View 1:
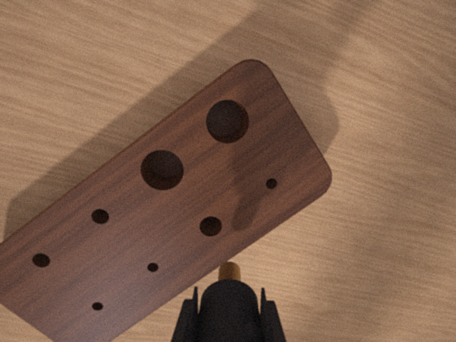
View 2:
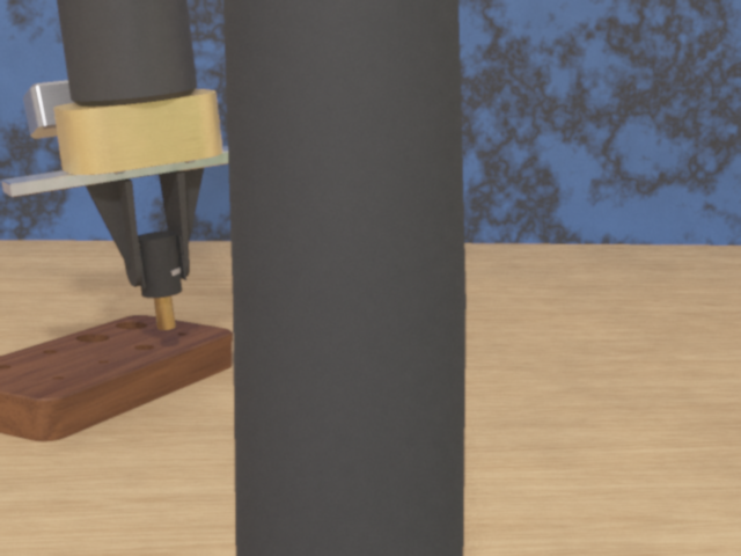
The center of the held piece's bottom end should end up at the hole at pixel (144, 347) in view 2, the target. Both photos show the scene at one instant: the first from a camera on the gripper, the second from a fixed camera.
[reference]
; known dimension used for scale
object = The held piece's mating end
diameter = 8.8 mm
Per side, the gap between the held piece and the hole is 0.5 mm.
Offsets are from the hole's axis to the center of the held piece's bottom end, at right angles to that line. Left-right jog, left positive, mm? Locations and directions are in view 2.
10.6 mm
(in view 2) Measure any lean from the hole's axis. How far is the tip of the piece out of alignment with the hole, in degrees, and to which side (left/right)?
7 degrees, right
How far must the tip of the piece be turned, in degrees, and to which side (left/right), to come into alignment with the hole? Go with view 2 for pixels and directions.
7 degrees, left
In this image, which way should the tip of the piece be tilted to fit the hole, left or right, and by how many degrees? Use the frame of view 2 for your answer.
Left, 7 degrees
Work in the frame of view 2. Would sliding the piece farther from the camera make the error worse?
No
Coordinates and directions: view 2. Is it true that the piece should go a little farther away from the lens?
Yes
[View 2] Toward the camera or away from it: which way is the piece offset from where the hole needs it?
Toward
